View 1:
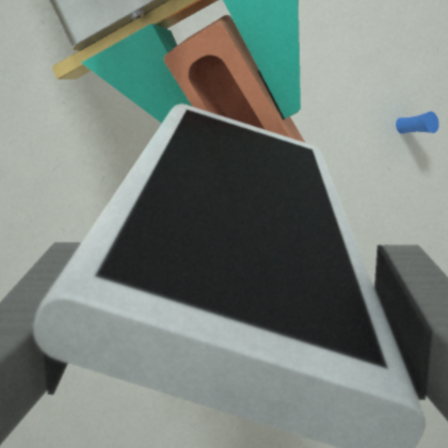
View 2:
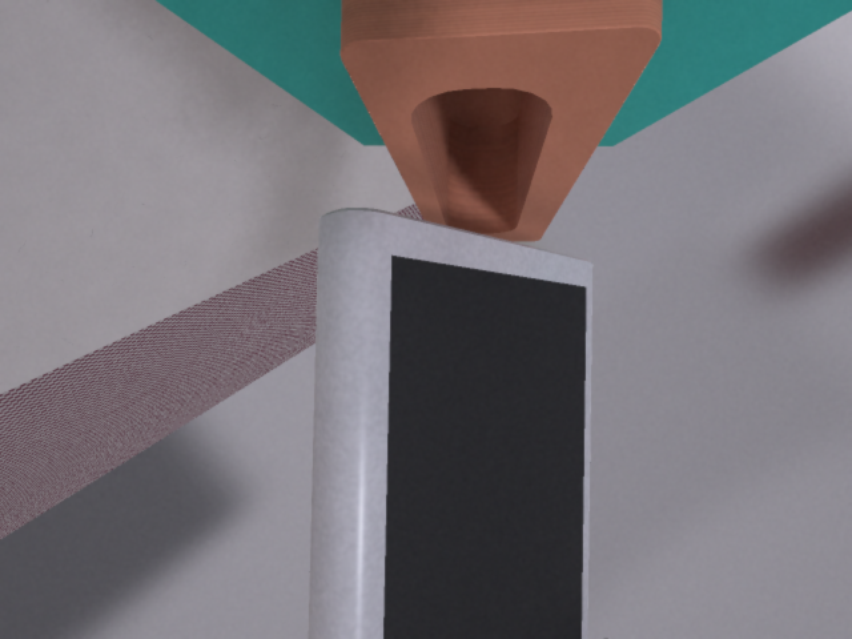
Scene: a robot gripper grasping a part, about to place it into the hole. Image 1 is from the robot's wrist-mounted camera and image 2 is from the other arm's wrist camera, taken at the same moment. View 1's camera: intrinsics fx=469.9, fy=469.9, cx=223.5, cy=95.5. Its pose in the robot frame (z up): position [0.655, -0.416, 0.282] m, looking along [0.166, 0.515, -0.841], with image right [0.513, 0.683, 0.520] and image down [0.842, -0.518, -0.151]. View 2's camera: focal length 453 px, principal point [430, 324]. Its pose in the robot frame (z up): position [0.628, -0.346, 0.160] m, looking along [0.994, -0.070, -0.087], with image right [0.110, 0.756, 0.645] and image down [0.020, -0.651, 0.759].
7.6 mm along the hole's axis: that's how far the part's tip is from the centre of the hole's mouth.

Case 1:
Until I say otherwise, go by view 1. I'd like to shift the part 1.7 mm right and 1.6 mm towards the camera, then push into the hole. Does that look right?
Not yet. That move goes the wrong way. Roll the part 41.4° clockwise, as seen from its back end. Shift the part 1.7 mm left and 1.6 mm towards the camera. Then push it straight in.
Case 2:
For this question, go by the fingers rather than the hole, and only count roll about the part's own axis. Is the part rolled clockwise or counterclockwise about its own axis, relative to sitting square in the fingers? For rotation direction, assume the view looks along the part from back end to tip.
Clockwise
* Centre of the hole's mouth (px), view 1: [241, 127]
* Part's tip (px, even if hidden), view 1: [245, 139]
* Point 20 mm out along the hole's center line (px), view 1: [239, 146]
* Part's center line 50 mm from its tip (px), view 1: [240, 207]
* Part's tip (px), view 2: [483, 245]
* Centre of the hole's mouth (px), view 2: [481, 191]
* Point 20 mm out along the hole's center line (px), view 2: [478, 325]
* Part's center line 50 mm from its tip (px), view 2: [477, 572]
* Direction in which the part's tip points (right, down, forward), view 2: [0.02, -1.00, 0.02]
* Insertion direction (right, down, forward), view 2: [0.02, -1.00, 0.02]
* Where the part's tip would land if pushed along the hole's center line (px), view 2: [484, 195]
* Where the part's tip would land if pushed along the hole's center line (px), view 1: [245, 132]
